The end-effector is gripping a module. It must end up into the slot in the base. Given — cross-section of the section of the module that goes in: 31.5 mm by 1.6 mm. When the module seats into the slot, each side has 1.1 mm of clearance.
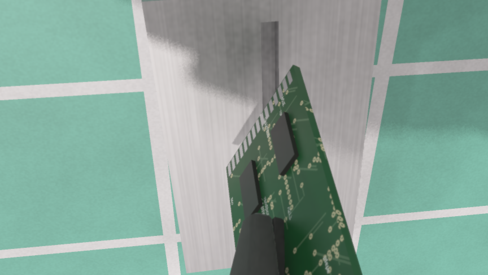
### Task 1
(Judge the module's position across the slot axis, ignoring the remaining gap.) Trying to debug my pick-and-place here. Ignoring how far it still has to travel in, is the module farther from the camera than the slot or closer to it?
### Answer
Farther
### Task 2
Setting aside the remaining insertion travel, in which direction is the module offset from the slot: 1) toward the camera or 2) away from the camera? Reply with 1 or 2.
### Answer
2
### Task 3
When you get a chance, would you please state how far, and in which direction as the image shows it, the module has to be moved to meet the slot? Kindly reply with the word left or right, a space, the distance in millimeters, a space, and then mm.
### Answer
right 3.7 mm
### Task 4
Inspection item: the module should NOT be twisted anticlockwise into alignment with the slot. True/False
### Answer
False
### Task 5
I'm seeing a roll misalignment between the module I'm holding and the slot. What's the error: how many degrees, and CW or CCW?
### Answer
29.2° CW
